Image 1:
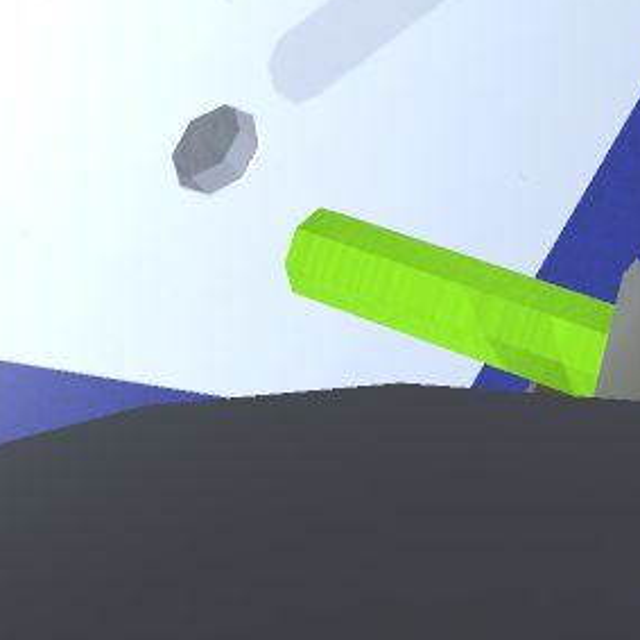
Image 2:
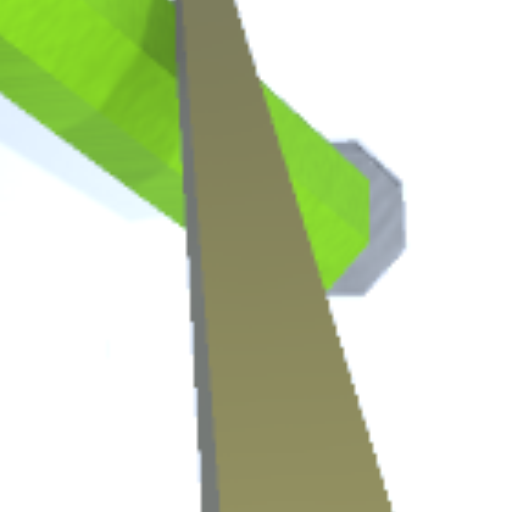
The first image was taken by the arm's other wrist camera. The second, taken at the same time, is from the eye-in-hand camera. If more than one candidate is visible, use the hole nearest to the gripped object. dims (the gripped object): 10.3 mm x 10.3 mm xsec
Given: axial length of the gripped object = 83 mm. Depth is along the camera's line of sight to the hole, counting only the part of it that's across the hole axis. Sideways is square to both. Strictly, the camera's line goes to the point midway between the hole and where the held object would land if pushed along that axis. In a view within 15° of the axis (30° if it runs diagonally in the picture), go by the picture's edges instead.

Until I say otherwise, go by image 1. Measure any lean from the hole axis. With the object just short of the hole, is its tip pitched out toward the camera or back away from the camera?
Out toward the camera
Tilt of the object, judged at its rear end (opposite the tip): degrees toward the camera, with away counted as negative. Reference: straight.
-4°
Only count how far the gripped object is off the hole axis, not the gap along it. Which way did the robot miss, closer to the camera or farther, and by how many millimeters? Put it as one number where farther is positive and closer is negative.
-3.9 mm
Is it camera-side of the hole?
Yes.
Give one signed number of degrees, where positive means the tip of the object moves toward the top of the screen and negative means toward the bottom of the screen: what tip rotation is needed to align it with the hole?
16
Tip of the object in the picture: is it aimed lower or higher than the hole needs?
lower
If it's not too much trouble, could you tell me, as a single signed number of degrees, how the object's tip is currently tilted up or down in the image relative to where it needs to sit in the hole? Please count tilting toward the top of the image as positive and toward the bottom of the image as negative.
-16°
